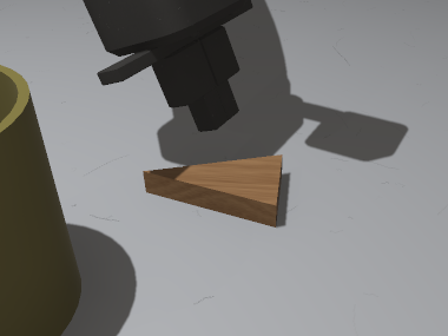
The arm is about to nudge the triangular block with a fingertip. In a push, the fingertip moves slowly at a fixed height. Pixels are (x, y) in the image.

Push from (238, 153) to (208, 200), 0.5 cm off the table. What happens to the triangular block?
It slides, and turns counterclockwise by about 45° (seen from above).
